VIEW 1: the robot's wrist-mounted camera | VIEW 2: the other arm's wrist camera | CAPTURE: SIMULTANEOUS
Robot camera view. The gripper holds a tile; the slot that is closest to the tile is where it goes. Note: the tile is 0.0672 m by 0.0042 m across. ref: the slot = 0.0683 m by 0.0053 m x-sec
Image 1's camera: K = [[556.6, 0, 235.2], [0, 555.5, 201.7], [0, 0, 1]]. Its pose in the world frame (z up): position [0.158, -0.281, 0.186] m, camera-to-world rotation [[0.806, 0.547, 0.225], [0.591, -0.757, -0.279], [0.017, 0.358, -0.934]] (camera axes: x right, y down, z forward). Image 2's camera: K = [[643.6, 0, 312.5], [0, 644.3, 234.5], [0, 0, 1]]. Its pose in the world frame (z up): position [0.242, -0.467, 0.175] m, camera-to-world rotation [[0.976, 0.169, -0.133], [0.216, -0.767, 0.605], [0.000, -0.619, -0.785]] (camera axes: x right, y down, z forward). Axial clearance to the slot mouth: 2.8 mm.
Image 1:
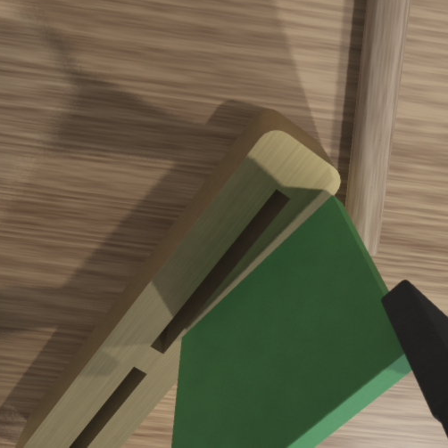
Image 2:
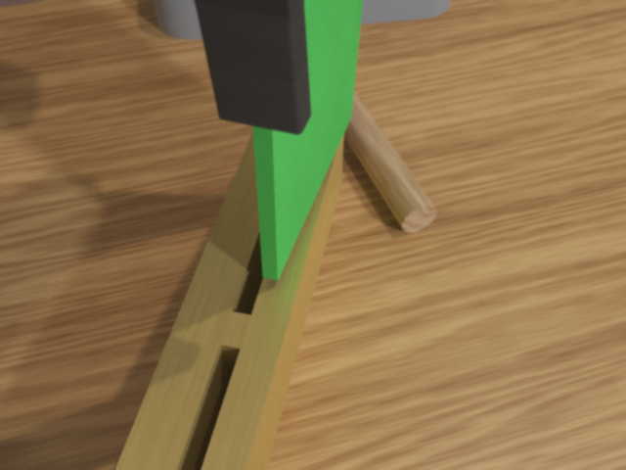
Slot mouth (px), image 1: (216, 276)
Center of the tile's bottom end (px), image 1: (258, 273)
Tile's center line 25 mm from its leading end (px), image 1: (264, 320)
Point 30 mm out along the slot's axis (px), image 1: (214, 331)
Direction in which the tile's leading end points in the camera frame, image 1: [-0.03, -0.39, 0.92]
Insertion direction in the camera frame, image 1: [-0.02, -0.36, 0.93]
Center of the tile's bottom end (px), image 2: (311, 189)
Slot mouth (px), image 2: (274, 214)
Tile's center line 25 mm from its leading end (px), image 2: (313, 127)
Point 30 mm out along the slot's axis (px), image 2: (269, 138)
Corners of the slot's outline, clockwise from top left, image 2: (293, 134), (309, 136), (251, 315), (231, 311)
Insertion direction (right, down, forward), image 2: [0.00, 0.62, 0.79]
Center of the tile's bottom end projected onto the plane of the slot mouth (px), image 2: (311, 195)
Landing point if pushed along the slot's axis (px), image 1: (257, 269)
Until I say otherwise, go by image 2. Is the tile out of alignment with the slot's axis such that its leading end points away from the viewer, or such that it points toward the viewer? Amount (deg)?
1.5° away
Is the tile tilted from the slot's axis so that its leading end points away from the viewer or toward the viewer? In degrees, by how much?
1.5° away
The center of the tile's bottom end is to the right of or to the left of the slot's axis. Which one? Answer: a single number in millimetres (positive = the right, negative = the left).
11
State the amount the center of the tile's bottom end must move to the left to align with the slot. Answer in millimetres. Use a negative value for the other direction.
11
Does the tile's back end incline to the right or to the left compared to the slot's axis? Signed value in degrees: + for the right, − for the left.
1.4
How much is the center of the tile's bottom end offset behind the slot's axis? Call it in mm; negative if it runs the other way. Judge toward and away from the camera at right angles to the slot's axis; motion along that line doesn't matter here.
7
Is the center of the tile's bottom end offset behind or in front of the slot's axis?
Behind
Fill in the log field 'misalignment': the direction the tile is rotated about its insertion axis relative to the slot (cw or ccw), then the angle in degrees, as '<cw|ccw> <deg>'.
cw 6.5
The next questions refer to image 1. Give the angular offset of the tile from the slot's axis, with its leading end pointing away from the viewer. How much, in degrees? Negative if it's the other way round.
-1.9
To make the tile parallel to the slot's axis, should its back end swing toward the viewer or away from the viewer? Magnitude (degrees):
1.9° toward
